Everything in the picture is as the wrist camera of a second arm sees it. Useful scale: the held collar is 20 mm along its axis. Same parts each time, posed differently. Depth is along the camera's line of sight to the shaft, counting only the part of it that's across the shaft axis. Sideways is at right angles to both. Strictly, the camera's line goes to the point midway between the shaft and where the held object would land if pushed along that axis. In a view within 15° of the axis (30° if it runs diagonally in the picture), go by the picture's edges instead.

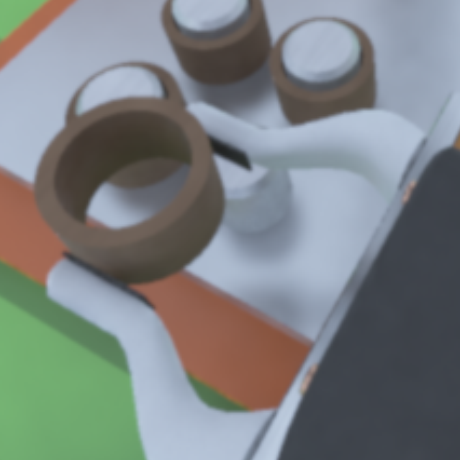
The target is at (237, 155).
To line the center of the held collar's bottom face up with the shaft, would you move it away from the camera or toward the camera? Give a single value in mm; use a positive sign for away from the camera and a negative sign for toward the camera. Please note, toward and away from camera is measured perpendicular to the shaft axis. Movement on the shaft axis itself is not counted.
16.8

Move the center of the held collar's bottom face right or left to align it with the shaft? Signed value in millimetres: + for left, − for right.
-23.0
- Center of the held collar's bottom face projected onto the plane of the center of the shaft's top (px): (178, 254)
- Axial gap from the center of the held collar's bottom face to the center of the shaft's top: 25.3 mm

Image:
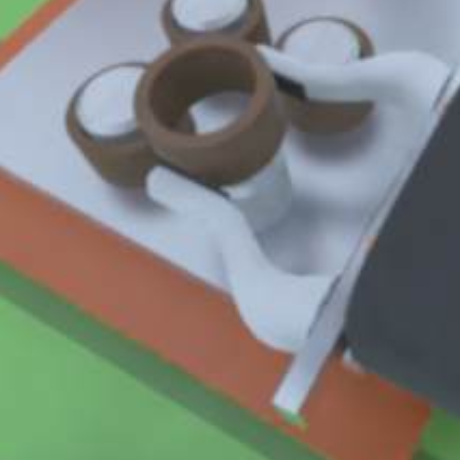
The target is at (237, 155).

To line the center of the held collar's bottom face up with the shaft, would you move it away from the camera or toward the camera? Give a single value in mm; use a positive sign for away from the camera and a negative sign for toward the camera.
-2.1

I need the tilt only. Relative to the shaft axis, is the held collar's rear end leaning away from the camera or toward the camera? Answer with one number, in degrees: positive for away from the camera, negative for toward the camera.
2

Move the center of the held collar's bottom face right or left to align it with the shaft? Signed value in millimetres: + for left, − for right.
-1.1
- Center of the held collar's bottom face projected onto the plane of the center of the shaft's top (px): (231, 151)
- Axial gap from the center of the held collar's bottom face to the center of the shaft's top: 9.8 mm

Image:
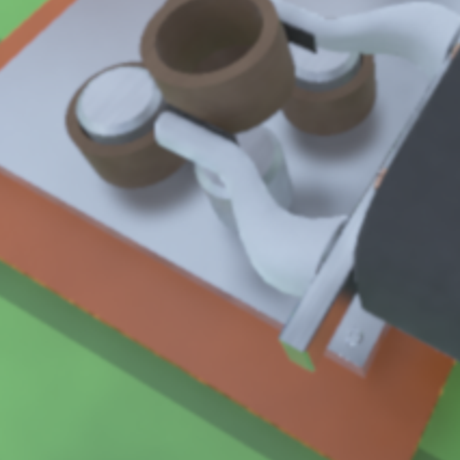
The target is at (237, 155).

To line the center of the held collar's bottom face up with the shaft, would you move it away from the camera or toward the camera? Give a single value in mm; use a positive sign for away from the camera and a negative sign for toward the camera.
-8.4

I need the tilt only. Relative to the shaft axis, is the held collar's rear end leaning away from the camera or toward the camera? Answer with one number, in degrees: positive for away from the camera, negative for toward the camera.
5

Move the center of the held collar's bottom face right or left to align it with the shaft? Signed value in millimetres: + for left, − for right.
5.2
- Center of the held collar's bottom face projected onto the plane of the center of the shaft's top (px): (247, 123)
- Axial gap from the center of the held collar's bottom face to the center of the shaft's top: 19.8 mm

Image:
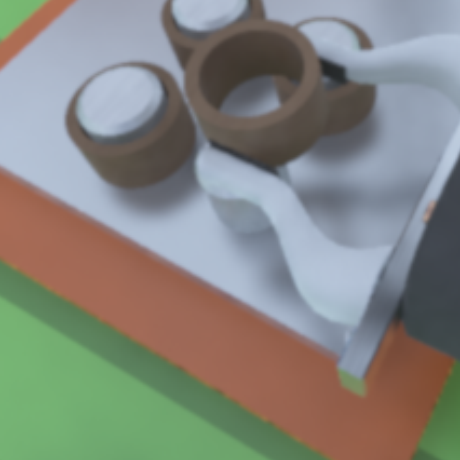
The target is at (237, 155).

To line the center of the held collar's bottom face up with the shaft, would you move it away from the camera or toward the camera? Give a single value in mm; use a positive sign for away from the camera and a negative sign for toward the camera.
-2.6

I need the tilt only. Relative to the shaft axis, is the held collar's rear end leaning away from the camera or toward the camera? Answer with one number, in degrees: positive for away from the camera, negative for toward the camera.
0

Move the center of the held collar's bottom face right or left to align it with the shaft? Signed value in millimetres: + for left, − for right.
10.2
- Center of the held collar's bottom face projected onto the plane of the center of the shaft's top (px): (272, 134)
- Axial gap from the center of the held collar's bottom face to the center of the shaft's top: 9.8 mm

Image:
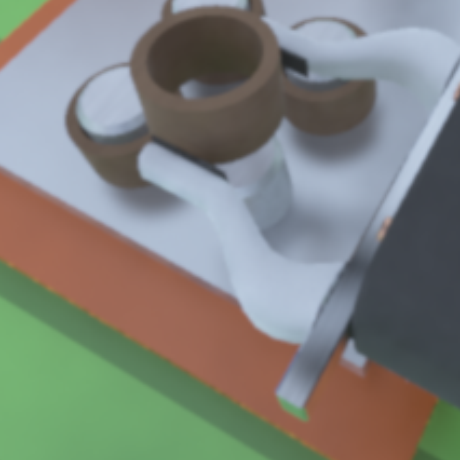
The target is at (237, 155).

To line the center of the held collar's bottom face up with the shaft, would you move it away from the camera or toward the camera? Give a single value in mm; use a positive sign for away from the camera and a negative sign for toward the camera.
-0.6

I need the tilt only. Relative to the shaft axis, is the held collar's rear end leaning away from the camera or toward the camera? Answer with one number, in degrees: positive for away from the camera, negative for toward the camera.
4

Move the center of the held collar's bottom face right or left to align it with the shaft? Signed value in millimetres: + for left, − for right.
-0.5
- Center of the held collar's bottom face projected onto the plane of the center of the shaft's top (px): (235, 154)
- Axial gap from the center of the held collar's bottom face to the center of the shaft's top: 21.8 mm

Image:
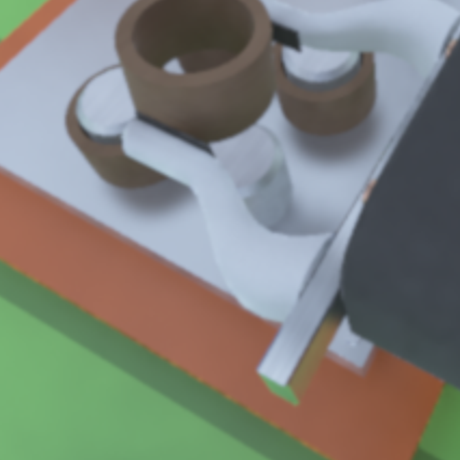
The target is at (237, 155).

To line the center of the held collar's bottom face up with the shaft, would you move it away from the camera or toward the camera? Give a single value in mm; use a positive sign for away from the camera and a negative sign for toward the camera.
-1.9

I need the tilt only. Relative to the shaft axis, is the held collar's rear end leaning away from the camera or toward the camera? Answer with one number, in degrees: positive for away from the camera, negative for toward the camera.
3

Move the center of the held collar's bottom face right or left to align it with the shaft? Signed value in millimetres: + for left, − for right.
-1.2
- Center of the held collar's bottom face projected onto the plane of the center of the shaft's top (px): (231, 151)
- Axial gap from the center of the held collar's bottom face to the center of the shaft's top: 30.1 mm

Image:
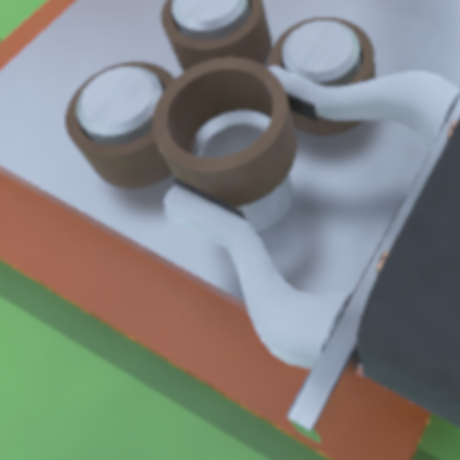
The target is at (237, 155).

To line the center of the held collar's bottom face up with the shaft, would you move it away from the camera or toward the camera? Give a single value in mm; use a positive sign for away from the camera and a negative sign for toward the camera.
0.0

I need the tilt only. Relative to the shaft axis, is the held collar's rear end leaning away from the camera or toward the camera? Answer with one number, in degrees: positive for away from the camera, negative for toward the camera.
0

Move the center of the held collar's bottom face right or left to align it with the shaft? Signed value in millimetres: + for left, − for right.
0.0
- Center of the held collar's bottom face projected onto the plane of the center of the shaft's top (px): (237, 155)
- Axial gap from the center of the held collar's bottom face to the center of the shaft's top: 2.1 mm

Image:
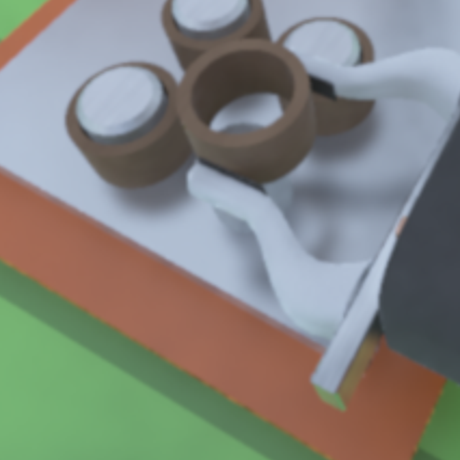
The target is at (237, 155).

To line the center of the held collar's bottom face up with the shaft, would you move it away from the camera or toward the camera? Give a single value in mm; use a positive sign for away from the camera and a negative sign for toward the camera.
-2.7

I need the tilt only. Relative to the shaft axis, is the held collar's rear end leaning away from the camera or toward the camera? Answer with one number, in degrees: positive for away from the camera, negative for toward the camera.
1

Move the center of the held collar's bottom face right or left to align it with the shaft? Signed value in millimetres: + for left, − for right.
6.4
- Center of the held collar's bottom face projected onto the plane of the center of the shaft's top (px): (258, 138)
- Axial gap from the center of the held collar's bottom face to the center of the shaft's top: 3.2 mm
